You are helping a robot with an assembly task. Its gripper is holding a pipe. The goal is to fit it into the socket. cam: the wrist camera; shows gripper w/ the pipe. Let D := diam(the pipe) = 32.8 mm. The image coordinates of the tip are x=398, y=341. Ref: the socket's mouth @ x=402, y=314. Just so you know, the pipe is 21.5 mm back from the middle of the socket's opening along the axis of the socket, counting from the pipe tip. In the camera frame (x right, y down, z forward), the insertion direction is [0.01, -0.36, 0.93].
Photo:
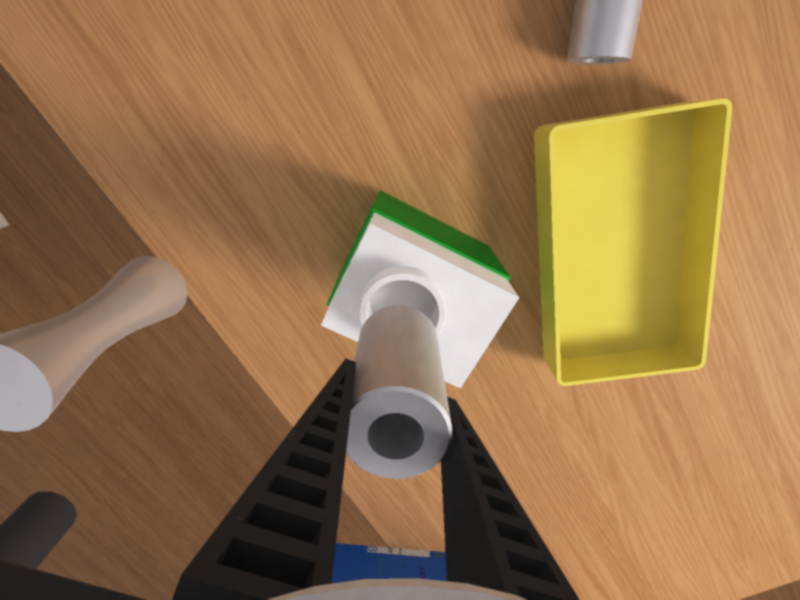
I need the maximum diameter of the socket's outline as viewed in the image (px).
73
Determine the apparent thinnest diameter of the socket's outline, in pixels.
67
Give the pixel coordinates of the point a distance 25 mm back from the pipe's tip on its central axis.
x=397, y=373
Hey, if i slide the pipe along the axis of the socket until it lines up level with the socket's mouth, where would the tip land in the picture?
x=399, y=320
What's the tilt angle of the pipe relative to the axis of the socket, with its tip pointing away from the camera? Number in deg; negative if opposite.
0.0
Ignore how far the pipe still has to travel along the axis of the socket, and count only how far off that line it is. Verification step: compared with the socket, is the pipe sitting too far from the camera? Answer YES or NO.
YES
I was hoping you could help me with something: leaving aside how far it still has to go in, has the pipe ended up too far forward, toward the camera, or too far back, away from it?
back
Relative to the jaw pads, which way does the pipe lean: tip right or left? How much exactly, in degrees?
0.8 deg right
